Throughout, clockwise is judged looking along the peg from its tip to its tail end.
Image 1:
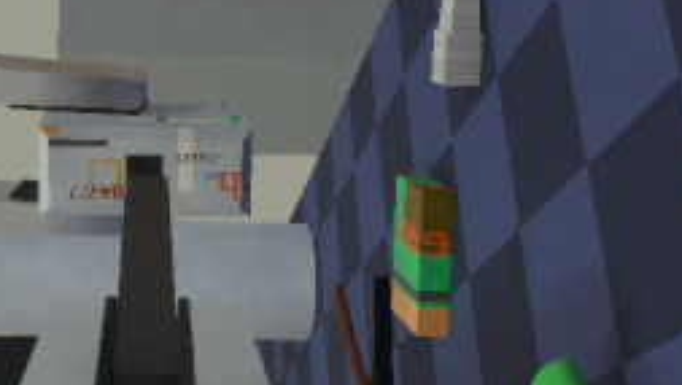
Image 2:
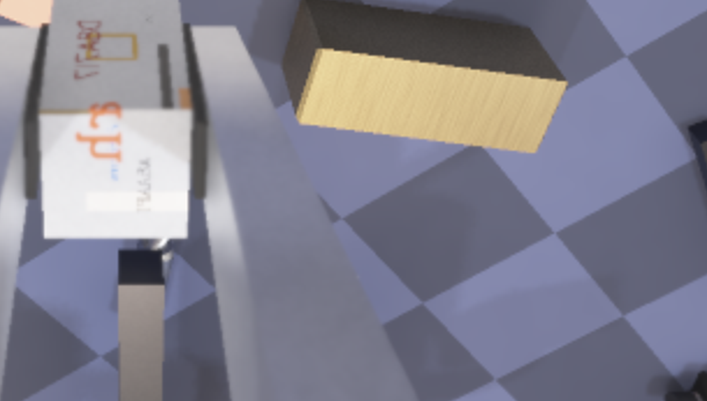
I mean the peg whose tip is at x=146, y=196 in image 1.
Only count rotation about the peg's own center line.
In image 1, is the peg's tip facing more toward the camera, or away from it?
Away
